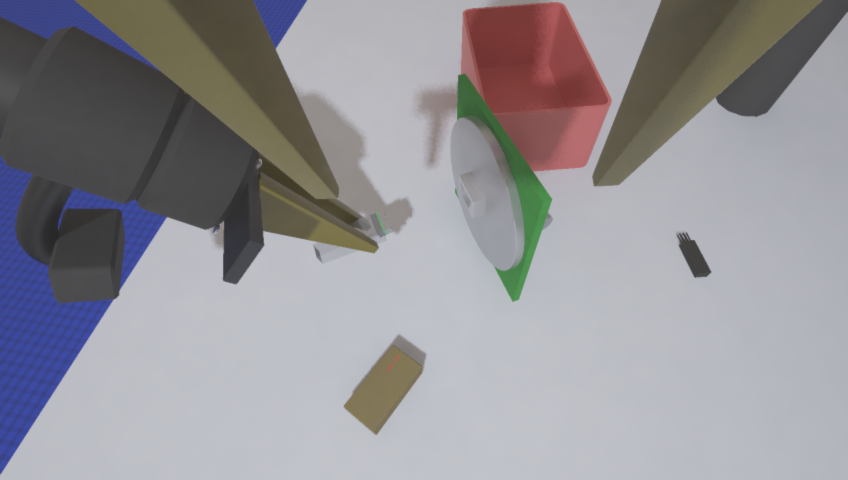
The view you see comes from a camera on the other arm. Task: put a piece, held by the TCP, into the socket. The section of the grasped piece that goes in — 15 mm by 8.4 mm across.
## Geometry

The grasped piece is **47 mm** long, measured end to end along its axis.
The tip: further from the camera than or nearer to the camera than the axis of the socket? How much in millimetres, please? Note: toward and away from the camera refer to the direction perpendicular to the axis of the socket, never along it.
Unclear from this view: probably between 3.0 mm further and 13.0 mm further. A closer look or another angle would help.
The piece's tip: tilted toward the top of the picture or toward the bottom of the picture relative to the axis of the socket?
Up
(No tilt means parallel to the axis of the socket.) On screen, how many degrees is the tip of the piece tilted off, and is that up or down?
7°, up
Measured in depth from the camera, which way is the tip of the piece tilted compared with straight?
Toward the camera
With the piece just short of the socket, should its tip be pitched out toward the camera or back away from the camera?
Back away from the camera
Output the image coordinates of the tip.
[388, 222]
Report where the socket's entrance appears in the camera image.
[465, 196]
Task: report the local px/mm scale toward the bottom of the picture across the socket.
1.6
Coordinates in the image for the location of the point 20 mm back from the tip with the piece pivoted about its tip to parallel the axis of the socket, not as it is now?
[356, 231]
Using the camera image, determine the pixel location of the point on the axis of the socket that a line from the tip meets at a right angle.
[388, 220]
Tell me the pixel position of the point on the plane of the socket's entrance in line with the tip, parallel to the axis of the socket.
[462, 198]
